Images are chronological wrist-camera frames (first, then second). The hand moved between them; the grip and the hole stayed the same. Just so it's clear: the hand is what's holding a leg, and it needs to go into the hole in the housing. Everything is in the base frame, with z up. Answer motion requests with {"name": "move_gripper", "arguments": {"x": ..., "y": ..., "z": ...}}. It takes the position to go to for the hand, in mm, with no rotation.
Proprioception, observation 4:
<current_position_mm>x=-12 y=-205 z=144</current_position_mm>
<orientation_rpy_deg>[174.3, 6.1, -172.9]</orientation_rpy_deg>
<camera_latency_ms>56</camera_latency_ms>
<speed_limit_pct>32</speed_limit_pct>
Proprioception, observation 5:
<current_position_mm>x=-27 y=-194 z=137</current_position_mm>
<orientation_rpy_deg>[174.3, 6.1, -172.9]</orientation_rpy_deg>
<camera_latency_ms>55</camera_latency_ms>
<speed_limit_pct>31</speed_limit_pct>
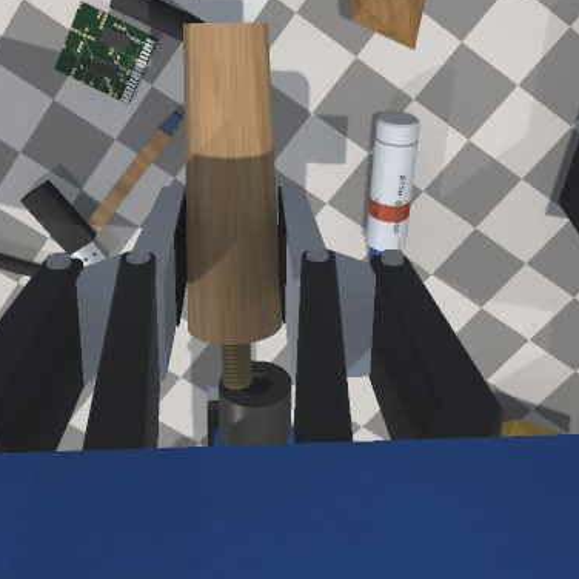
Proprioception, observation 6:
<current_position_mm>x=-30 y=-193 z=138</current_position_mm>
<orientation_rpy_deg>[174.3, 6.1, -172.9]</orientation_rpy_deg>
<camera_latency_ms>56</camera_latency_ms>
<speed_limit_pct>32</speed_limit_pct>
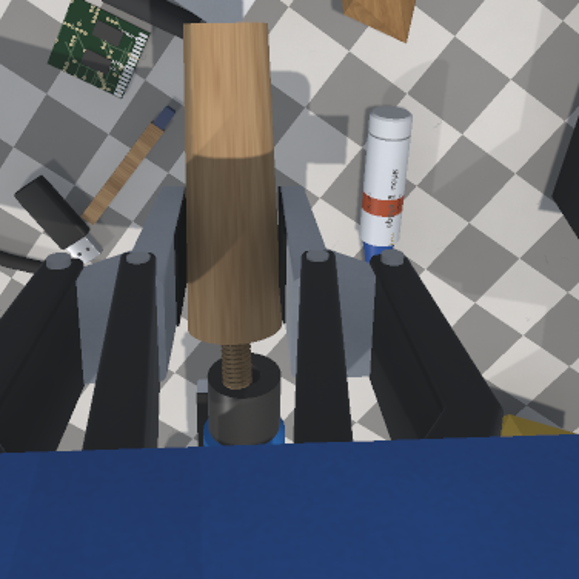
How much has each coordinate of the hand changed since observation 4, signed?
x=-18 y=12 z=-6
